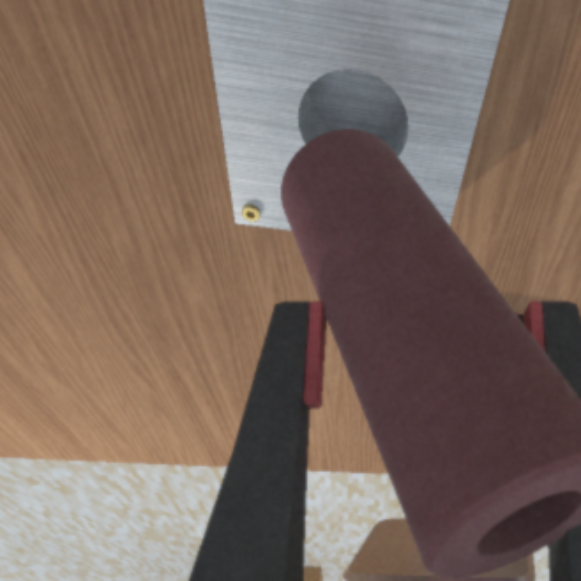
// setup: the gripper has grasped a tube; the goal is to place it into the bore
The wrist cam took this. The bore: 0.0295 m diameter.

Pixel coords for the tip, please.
[344, 191]
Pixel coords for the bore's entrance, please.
[353, 126]
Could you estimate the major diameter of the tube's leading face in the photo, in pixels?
126
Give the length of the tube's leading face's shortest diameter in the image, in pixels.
111
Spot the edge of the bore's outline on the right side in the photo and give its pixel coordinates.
[407, 138]
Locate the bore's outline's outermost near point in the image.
[362, 70]
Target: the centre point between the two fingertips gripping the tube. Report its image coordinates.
[425, 305]
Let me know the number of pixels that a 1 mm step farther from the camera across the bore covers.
3.5
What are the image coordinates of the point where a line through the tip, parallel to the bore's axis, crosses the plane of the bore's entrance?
[353, 126]
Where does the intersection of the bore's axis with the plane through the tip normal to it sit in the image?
[344, 191]
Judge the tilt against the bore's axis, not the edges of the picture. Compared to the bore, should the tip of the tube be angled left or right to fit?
Right.
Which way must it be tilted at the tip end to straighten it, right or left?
right
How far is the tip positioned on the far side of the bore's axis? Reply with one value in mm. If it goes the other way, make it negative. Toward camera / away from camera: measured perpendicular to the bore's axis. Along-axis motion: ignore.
0.0
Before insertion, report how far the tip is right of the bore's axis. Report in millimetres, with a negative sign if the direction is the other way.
0.0
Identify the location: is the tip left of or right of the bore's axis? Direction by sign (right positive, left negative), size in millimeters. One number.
0.0
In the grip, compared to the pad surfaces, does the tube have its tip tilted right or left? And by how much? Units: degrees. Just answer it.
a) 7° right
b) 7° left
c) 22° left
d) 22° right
c
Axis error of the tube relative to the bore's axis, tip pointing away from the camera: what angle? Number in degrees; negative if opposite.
8
